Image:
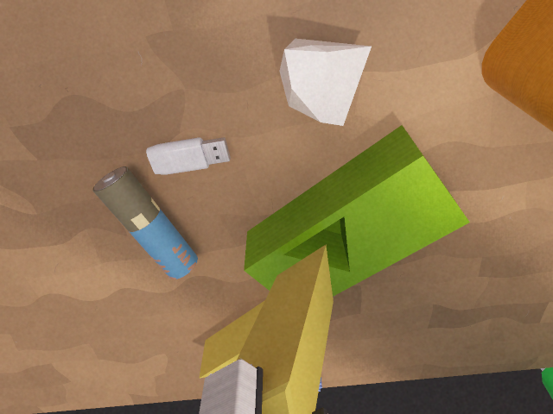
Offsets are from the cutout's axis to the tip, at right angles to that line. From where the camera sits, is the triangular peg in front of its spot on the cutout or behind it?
behind
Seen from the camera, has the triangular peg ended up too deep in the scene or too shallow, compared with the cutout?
Too deep
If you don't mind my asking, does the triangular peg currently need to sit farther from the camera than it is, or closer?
closer
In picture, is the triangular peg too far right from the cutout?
No
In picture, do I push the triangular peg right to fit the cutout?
Yes
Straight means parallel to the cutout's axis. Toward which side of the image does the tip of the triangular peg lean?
Right
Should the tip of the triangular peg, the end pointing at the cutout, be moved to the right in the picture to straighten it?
No
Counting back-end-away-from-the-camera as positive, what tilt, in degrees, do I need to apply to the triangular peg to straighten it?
19.5 degrees
